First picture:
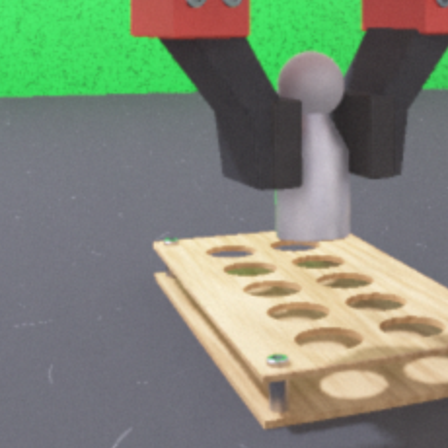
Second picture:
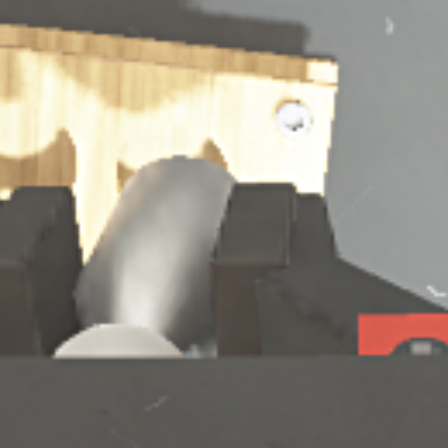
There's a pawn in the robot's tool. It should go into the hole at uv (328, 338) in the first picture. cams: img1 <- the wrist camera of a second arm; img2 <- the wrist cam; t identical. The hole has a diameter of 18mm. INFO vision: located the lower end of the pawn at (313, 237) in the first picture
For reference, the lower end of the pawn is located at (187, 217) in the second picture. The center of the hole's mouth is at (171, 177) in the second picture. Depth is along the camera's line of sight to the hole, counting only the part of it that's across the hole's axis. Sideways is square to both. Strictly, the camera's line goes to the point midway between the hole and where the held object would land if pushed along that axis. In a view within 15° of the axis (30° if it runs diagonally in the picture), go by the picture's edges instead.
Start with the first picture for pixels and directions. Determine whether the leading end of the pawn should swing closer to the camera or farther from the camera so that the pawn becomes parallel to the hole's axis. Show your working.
If it were straight, the pawn would be seen about 76° from end-on
It's seen about 83° from end-on
Its rear end leans 83 - 76 = 7° farther from the camera, so its leading end points closer to the camera
Final answer: Farther
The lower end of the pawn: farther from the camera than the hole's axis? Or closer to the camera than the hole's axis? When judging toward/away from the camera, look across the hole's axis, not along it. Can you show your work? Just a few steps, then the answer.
The first picture: leading end at (313, 237), hole at (328, 338)
The second picture: leading end at (187, 217), hole at (171, 177)
Let g be the gap along the axis, d the offset away from the first picture's camera, and s the offset to the right in the first picture
s ≈ -3.6 mm
In the first picture it looks 24.1 mm out along the axis: 0.94 g + 0.34 d = 24.1
In the second picture it looks 3.7 mm out along the axis: 0.4 g + 0.92 d - 0.03 s = 3.7
Solving: g = 28.7 mm, d = -8.6 mm
Final answer: Closer
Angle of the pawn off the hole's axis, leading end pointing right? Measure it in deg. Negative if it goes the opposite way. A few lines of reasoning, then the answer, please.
Leading end at (313, 237)
30 mm back along its center line: (310, 111)
If it were straight, that would be at (311, 112)
The difference has a component of 1.1 px left
At about 4.25 px/mm, that's 1.1 / 4.25 = 0.3 mm
Its rear end leans asin(0.3 / 30) = 1° that way, so its leading end points right
Final answer: 1
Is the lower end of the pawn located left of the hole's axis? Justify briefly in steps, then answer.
Leading end at (313, 237), hole at (328, 338)
Gap along the axis ≈ 28.8 mm
Pushed straight in, it lands at (314, 350)
Its miss has a component of 14.4 px left
Scale that way ≈ 3.99 px/mm
Offset = 14.4 / 3.99 = 3.6 mm
Final answer: Yes
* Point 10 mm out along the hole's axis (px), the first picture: (328, 301)
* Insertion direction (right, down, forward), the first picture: [-0.01, 0.99, 0.16]
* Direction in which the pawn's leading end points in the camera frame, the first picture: [0.01, 1.00, 0.03]
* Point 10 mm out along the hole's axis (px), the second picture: (159, 202)
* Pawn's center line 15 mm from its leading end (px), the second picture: (163, 283)
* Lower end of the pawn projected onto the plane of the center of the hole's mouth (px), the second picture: (216, 140)
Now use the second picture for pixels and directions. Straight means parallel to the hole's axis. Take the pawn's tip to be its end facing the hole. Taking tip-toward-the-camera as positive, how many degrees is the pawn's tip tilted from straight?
7 degrees
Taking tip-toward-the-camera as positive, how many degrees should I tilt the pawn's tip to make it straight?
-7 degrees
